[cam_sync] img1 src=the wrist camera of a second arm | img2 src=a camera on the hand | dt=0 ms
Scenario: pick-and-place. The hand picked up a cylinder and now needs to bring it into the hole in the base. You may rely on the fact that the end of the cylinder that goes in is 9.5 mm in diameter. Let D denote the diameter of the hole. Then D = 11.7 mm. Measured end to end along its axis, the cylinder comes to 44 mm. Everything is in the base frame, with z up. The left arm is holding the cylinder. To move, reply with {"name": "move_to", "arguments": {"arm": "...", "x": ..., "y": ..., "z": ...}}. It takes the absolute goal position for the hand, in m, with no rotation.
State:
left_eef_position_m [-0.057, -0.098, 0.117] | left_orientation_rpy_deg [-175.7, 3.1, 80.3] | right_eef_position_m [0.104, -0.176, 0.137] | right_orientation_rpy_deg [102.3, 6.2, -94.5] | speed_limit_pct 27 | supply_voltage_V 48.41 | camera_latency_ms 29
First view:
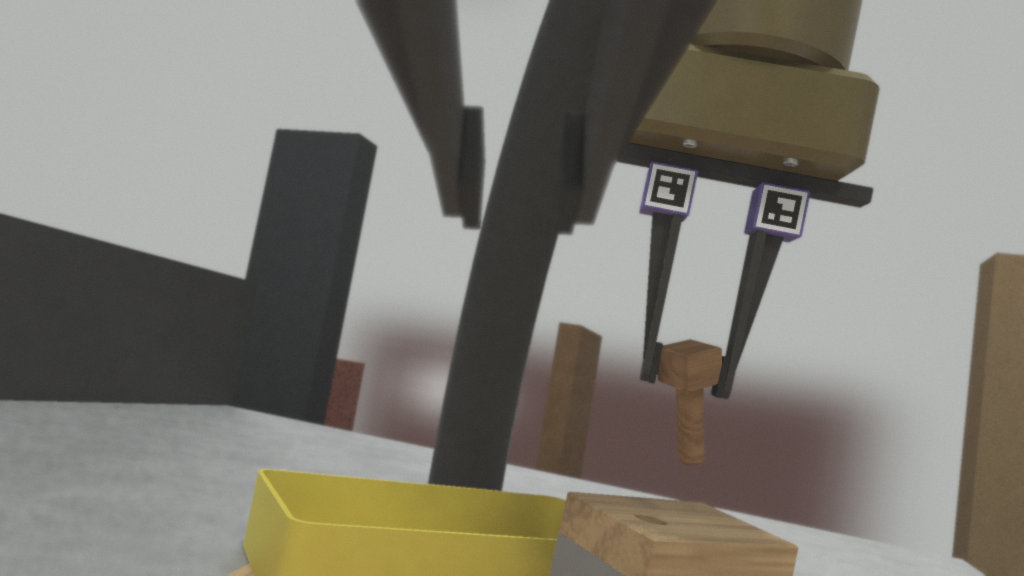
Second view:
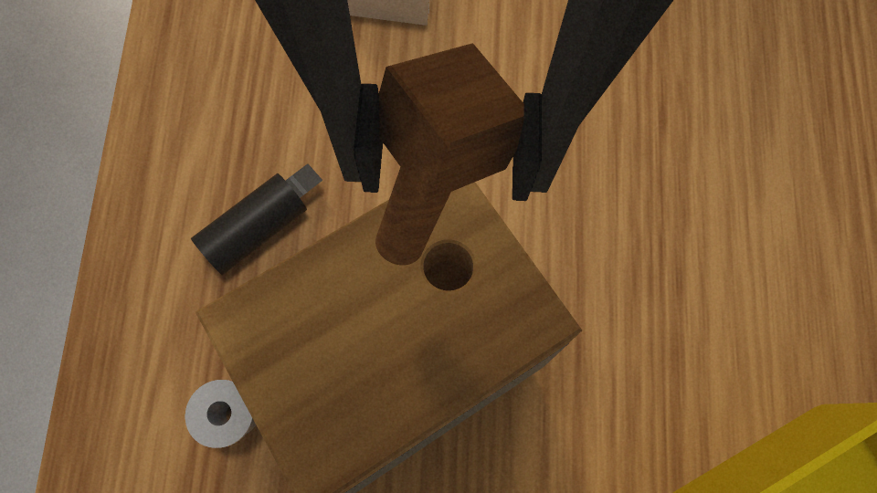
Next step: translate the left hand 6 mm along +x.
{"name": "move_to", "arguments": {"arm": "left", "x": -0.051, "y": -0.098, "z": 0.117}}
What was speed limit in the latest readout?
27%
